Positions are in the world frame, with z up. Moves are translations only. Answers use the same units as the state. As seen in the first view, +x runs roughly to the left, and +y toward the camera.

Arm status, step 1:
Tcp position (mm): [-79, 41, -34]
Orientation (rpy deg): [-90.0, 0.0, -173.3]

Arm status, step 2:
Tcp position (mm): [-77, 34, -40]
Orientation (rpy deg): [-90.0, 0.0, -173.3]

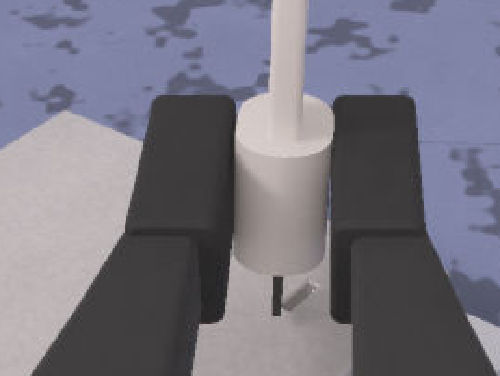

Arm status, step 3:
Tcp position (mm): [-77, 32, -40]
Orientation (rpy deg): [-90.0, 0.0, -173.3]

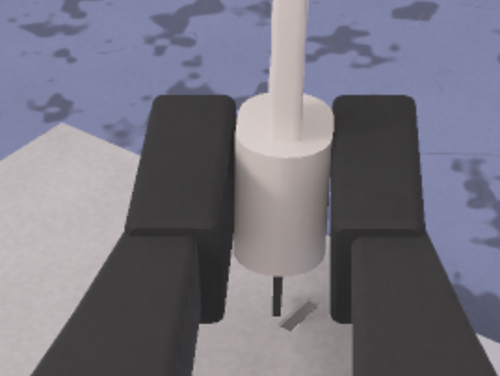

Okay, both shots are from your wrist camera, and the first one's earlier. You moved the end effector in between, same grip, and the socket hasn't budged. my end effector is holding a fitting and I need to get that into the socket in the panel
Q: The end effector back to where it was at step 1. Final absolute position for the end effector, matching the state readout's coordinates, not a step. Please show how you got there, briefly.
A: Now at [-77, 32, -40]
Move by [-2, 9, 6]
x: -77 - 2 = -79
y: 32 + 9 = 41
z: -40 + 6 = -34
So: [-79, 41, -34]
